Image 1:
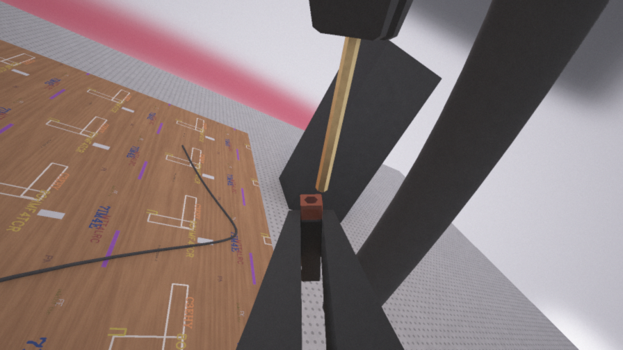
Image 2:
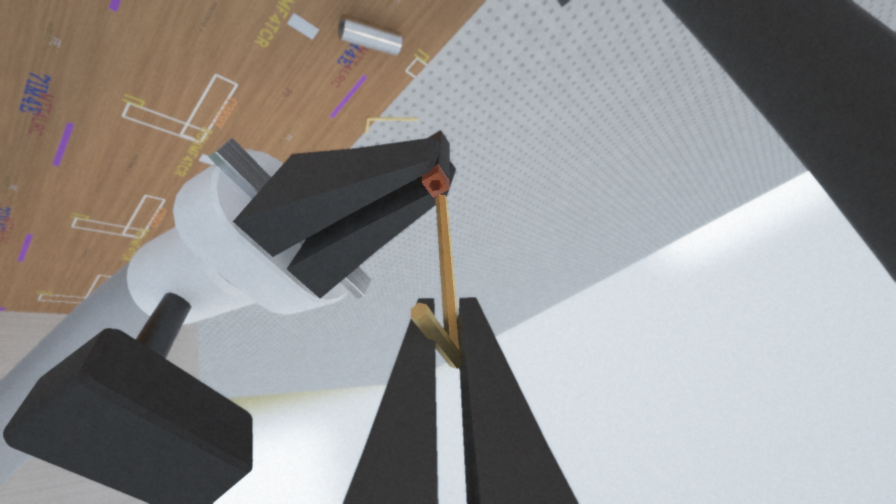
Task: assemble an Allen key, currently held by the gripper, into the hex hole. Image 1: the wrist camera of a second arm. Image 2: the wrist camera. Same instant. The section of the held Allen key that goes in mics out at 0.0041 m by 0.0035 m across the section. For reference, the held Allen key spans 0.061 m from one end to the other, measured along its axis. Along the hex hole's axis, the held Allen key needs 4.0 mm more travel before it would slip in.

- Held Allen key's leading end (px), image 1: [321, 189]
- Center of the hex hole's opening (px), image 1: [311, 199]
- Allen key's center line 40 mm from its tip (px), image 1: [347, 64]
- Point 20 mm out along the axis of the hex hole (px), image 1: [311, 145]
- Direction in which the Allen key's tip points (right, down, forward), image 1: [-0.16, 0.86, 0.49]
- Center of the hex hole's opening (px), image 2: [435, 185]
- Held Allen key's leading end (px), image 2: [441, 198]
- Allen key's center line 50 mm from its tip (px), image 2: [451, 324]
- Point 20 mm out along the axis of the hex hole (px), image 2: [433, 218]
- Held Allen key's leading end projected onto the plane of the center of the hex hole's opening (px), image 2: [441, 192]
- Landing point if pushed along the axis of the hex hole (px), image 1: [320, 199]
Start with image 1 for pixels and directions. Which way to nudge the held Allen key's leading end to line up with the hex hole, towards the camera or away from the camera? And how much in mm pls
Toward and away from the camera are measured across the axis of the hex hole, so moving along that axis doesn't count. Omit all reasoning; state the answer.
Towards, 0.5 mm
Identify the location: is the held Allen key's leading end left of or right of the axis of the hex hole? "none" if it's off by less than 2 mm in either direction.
Right
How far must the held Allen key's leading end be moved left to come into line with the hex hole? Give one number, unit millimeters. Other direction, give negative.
3.4
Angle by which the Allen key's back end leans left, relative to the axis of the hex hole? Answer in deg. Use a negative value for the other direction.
-9
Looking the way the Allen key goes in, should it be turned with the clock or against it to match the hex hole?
Against it
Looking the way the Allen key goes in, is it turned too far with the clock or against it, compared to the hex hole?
With it
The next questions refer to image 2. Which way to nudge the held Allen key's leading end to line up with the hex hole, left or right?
Left
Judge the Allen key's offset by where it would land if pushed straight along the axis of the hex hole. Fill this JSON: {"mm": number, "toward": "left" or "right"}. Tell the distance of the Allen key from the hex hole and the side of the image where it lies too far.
{"mm": 2.2, "toward": "right"}
